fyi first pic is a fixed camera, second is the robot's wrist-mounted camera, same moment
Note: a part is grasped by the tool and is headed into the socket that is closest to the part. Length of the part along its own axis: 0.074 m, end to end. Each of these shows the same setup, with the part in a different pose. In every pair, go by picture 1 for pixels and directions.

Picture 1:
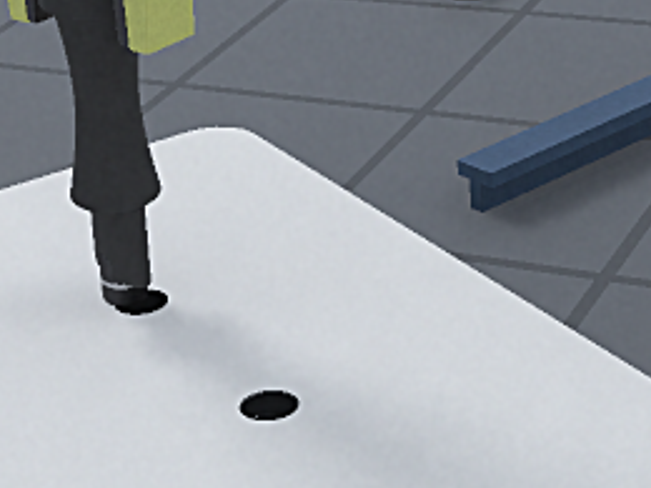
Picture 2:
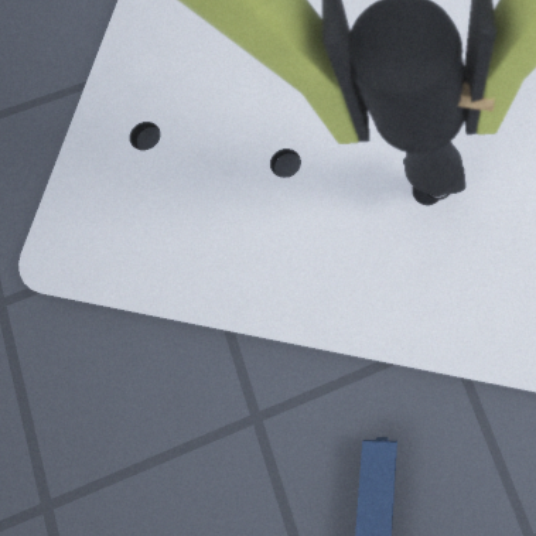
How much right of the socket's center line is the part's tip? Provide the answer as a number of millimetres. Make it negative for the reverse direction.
-2.3

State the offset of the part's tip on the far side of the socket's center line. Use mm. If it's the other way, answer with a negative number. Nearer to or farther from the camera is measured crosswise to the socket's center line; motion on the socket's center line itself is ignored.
2.1
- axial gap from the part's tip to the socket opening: 0.4 mm

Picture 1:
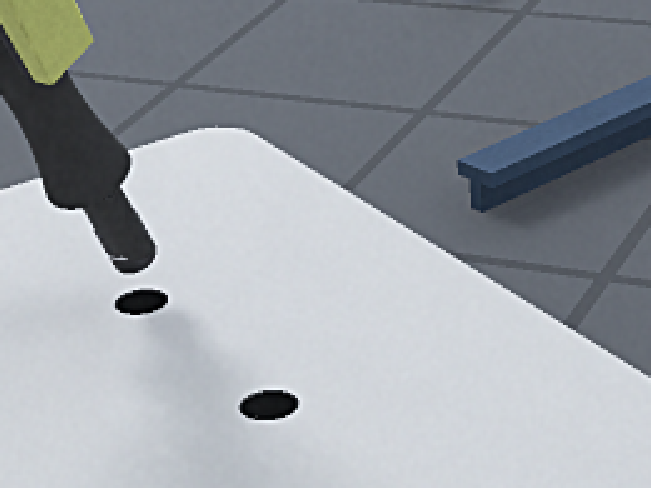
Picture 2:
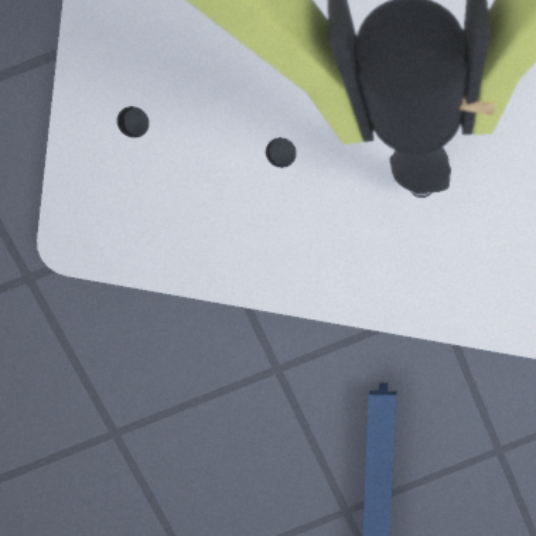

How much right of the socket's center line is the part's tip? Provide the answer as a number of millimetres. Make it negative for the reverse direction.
0.0

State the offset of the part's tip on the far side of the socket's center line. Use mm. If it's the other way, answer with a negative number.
0.1
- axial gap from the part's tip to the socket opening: 7.6 mm

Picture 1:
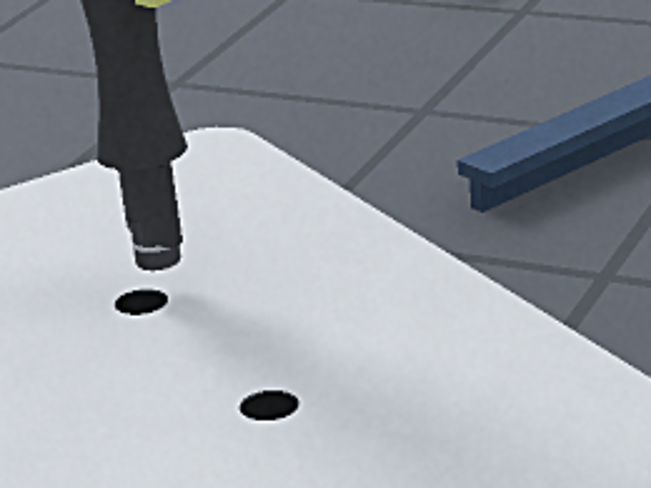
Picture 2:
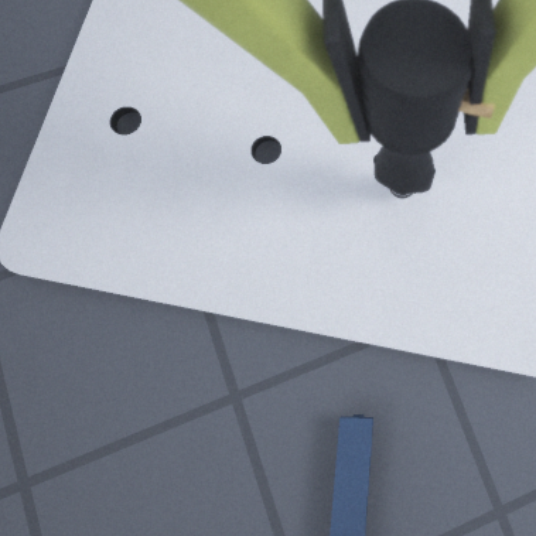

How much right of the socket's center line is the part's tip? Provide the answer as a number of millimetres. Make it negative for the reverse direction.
3.4

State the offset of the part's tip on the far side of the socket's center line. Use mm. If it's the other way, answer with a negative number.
1.8
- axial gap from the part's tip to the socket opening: 5.7 mm
